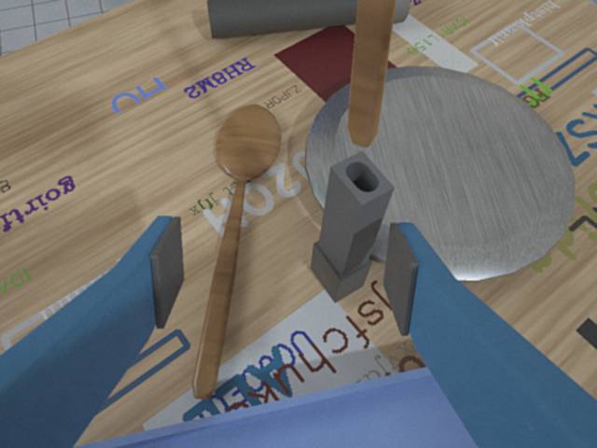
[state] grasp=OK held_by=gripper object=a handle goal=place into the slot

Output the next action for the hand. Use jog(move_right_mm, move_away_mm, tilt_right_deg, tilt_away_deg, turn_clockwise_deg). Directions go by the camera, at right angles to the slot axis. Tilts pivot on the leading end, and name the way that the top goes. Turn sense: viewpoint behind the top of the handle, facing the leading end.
jog(2.3, -3.7, 6, -19, 21)
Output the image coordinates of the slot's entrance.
[362, 176]
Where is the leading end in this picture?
[360, 143]
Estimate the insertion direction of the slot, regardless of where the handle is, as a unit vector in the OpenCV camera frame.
[-0.01, 0.51, 0.86]
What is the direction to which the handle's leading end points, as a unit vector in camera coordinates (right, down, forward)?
[0.00, 0.77, 0.64]
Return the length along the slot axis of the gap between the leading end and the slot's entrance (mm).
8.2
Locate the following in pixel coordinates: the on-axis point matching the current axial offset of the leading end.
[367, 157]
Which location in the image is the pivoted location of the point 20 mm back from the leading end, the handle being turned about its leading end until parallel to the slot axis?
[374, 82]
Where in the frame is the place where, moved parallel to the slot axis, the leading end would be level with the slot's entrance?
[356, 163]
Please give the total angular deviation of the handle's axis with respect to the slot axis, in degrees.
19.8
